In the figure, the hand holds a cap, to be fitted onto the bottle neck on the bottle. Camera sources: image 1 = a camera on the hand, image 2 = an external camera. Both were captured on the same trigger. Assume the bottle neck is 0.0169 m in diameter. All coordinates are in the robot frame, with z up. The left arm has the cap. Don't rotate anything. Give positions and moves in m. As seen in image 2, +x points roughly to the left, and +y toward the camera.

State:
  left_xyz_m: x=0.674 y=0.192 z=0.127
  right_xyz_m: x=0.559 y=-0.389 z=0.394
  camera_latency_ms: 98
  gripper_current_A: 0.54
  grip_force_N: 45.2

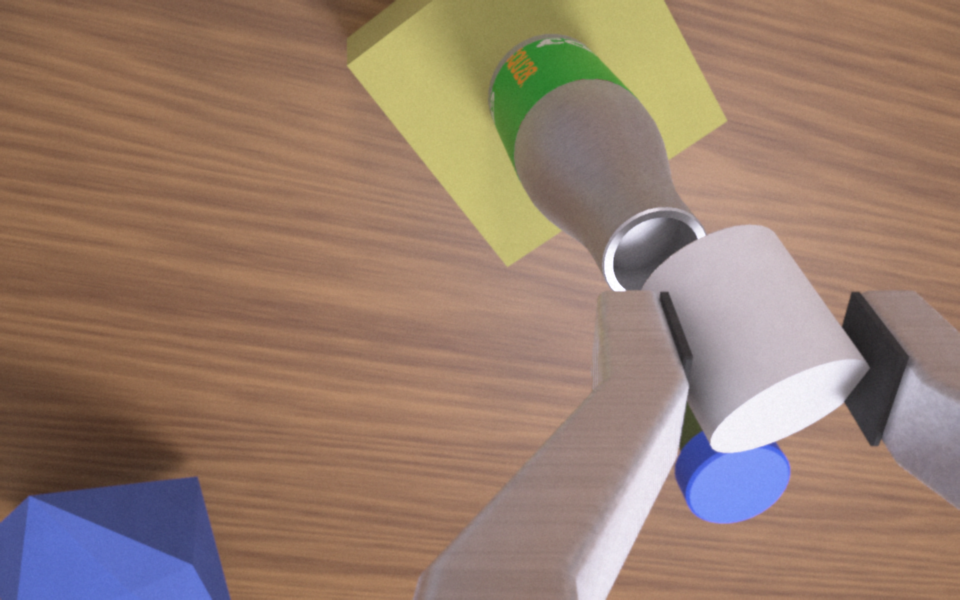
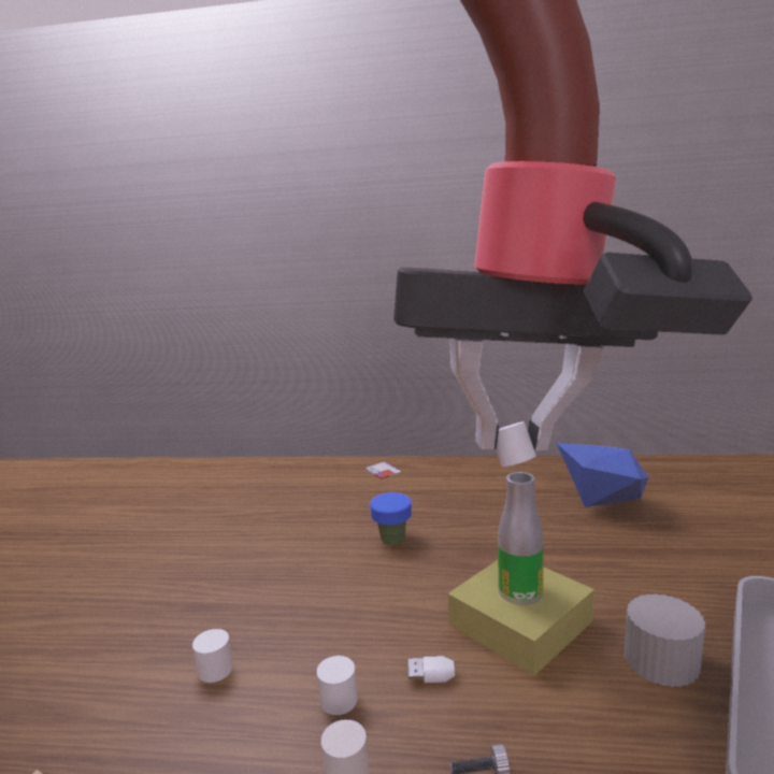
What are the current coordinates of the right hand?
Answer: x=0.559 y=-0.389 z=0.394
